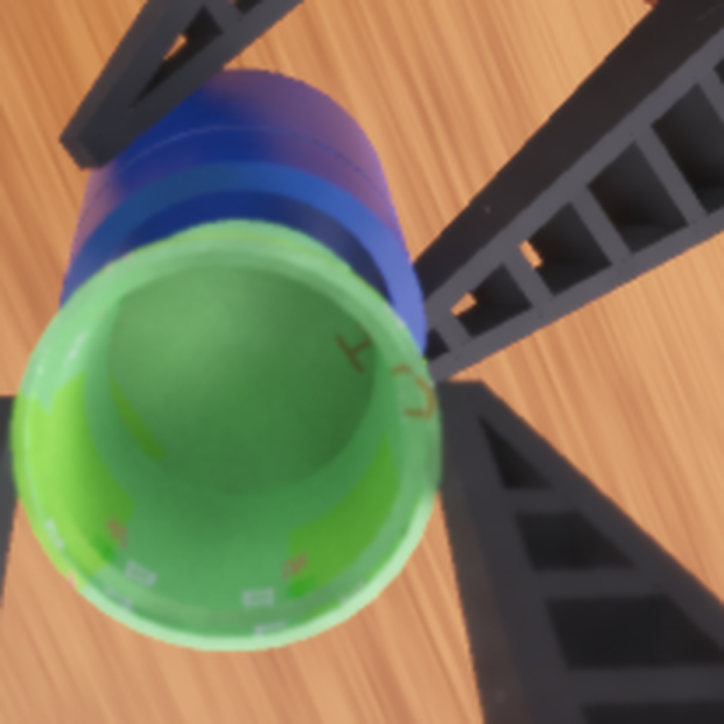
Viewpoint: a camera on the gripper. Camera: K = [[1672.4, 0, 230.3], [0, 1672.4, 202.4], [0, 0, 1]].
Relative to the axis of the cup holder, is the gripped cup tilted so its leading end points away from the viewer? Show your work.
Leading end at [241, 362]
20 mm back along its center line: [228, 429]
If it were straight, that would be at [244, 467]
The difference has a component of 36.5 px toward the viewer
At about 11.36 px/mm, that's 36.5 / 11.36 = 3.2 mm
Its rear end leans asin(3.2 / 20) = 9° that way, so its leading end points away from the viewer
Final answer: yes
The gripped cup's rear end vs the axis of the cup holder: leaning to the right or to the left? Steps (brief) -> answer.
Leading end at [241, 362]
20 mm back along its center line: [228, 429]
If it were straight, that would be at [244, 467]
The difference has a component of 14.5 px to the left
At about 12.65 px/mm, that's 14.5 / 12.65 = 1.1 mm
Its rear end leans asin(1.1 / 20) = 3° that way, so its leading end points to the right
Final answer: left
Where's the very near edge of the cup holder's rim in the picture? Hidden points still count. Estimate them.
[236, 189]
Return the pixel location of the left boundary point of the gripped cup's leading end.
[98, 365]
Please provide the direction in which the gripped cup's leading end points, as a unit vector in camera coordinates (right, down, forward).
[0.06, -0.17, 0.98]
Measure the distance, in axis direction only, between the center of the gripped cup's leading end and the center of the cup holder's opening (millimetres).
4.9 mm
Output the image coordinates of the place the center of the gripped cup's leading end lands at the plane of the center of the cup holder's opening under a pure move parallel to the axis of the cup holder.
[240, 340]
